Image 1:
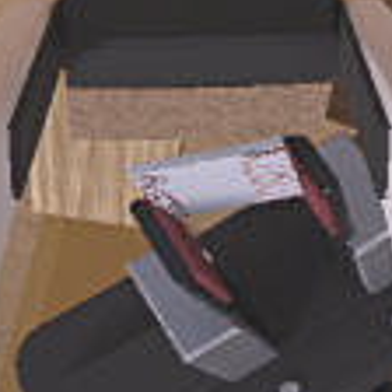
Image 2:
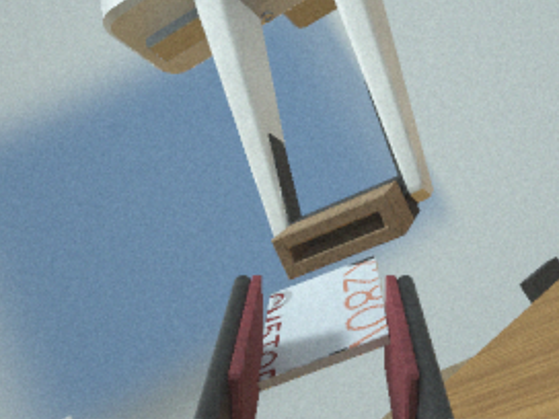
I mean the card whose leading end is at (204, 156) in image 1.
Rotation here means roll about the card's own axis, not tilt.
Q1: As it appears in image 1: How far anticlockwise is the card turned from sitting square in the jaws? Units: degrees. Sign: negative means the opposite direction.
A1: -22.1
